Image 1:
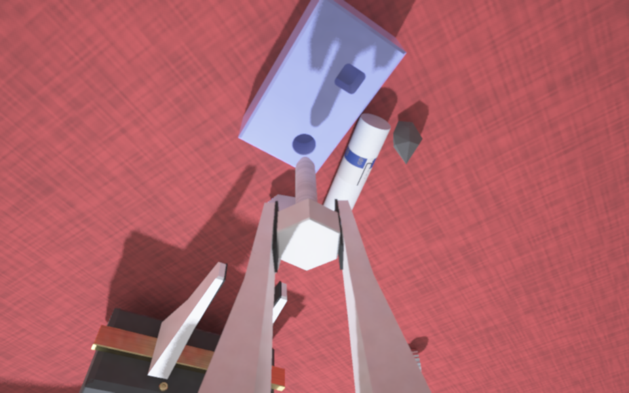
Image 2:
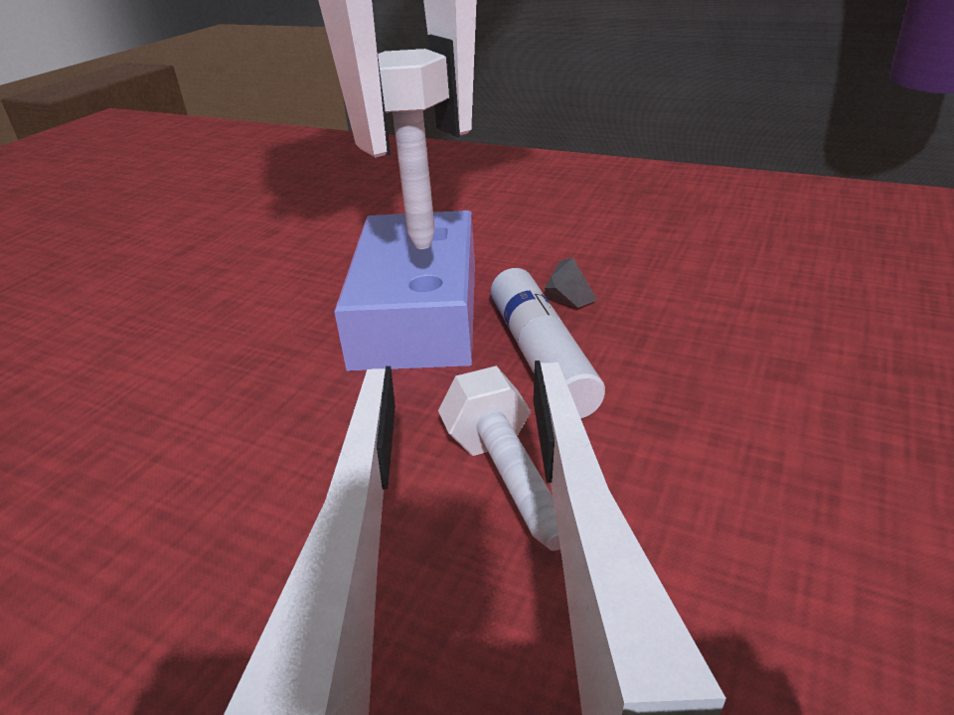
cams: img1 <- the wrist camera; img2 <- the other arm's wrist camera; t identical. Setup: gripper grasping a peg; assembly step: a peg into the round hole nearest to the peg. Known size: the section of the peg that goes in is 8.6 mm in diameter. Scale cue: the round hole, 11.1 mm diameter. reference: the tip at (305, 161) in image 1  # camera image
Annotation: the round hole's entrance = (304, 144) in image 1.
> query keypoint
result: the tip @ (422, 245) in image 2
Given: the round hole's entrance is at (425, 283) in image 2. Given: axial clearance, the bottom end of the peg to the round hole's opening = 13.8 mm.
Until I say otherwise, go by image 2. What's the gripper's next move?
It's lined up and straight, so slide it straight in.
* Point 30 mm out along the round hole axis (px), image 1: (305, 179)
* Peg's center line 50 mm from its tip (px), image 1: (307, 234)
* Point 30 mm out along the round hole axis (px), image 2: (415, 196)
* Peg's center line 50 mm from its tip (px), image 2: (404, 80)
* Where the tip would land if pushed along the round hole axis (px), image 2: (427, 284)
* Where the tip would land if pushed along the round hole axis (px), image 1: (304, 146)
